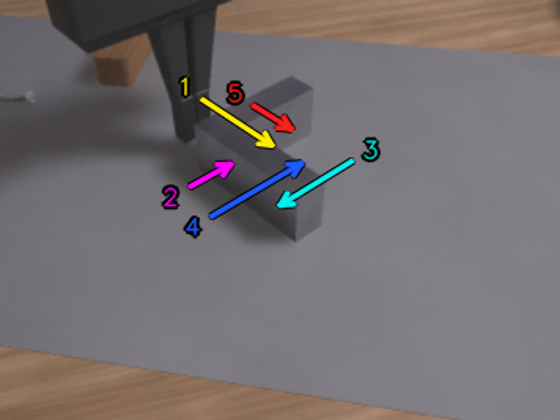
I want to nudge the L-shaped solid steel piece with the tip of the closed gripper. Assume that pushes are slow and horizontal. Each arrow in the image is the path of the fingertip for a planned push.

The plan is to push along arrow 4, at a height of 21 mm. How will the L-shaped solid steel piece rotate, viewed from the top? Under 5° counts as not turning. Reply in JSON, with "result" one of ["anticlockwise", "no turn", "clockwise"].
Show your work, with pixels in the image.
The push goes from (211, 216) to (301, 163).
In the image, it goes mostly right.
The center of mass is at (261, 152). Projected to the push's height, it's at (261, 144).
The push's line passes below the center of mass.
Pushing right, below the center of mass, turns it counterclockwise.
Answer: {"result": "anticlockwise"}
